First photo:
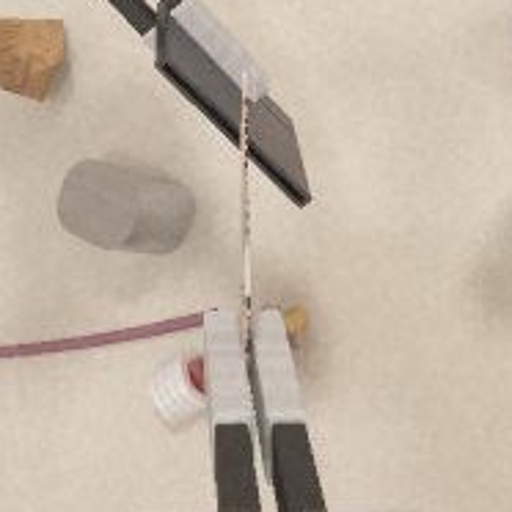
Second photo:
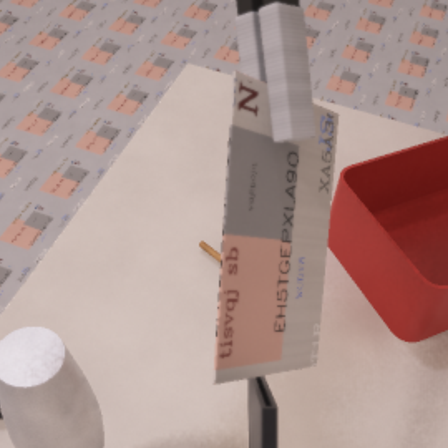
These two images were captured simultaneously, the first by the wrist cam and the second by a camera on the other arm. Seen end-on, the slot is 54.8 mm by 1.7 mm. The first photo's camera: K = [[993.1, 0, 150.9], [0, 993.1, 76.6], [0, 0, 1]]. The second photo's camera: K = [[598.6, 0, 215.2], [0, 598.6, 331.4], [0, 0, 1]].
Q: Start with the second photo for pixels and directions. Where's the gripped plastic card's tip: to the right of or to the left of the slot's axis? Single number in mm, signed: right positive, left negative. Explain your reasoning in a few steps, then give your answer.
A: Leading end at (270, 374), slot at (260, 384)
Gap along the axis ≈ 1.6 mm
Pushed straight in, it lands at (270, 379)
Its miss has a component of 9.5 px right
Scale that way ≈ 3.19 px/mm
Offset = 9.5 / 3.19 = 3.0 mm
Answer: 3.0

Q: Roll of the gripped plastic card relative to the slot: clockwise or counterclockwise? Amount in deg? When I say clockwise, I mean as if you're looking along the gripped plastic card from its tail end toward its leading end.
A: 42° clockwise

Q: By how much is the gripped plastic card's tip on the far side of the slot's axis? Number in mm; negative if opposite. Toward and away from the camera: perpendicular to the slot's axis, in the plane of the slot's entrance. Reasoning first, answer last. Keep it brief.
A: The second photo: leading end at (270, 374), slot at (260, 384)
The first photo: leading end at (242, 162), slot at (235, 135)
Let g be the gap along the axis, d the offset away from the second photo's camera, and s the offset to the right in the second photo
s ≈ 3.0 mm
In the second photo it looks 3.1 mm out along the axis: 0.98 g + 0.22 d = 3.1
In the first photo it looks 7.3 mm out along the axis: 0.47 g + 0.77 d + 0.44 s = 7.3
Solving: g = 1.6 mm, d = 6.8 mm
Answer: 6.8

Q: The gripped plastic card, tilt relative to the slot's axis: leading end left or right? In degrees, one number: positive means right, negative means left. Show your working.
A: Leading end at (270, 374)
50 mm back along its center line: (282, 215)
If it were straight, that would be at (269, 215)
The difference has a component of 13.4 px right
At about 3.25 px/mm, that's 13.4 / 3.25 = 4.1 mm
Its tail end leans asin(4.1 / 50) = 5° that way, so its leading end points left
Answer: -5
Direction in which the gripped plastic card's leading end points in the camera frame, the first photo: [0.08, -0.46, 0.89]
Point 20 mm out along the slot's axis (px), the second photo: (260, 319)
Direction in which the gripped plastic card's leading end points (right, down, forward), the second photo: [-0.06, 0.99, 0.13]
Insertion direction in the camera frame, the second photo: [0.02, 0.99, 0.13]
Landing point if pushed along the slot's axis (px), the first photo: (242, 159)

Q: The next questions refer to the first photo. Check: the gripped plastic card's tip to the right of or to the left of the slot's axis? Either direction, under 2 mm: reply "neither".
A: neither
